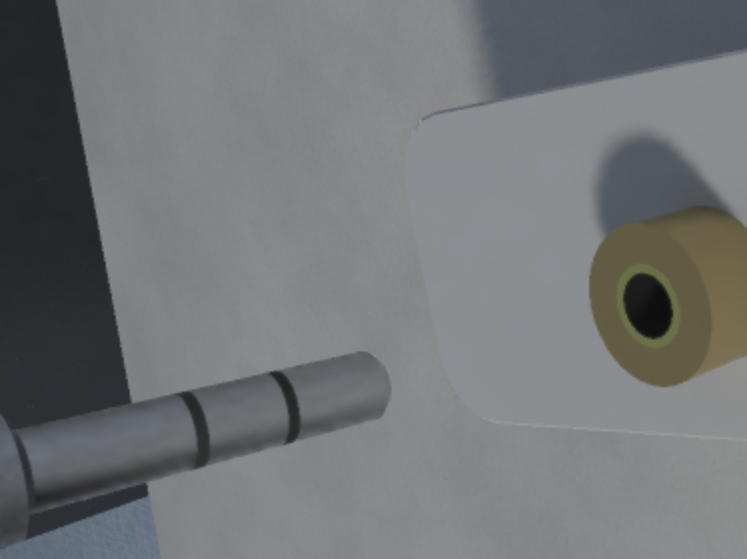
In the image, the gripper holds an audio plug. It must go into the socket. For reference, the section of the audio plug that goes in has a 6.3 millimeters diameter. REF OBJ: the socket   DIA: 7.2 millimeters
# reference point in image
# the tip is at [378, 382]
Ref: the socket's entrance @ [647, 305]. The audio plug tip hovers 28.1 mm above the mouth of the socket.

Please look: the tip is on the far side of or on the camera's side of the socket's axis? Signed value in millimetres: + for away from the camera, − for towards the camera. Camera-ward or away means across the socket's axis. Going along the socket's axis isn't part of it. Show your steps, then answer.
Tip at [378, 382], socket at [647, 305]
Gap along the axis ≈ 28.1 mm
Pushed straight in, it lands at [600, 308]
Its miss has a component of 45.5 px away from the camera
Scale that way ≈ 6.35 px/mm
Offset = 45.5 / 6.35 = 7.2 mm
Answer: 7.2

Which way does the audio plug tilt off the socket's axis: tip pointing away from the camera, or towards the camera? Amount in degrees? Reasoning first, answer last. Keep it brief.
If it were straight, the audio plug would be seen about 59° from end-on
It's seen about 63° from end-on
Its tail end leans 63 - 59 = 4° away from the camera, so its tip points towards the camera
Answer: 4° towards

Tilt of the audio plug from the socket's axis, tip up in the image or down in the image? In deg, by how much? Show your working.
Tip at [378, 382]
20 mm back along its center line: [148, 440]
If it were straight, that would be at [159, 456]
The difference has a component of 19.1 px up in the image
At about 12.66 px/mm, that's 19.1 / 12.66 = 1.5 mm
Its tail end leans asin(1.5 / 20) = 4° that way, so its tip points down in the image
Answer: 4° down

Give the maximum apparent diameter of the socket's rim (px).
68

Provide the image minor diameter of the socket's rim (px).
47

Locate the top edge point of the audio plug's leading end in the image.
[372, 359]
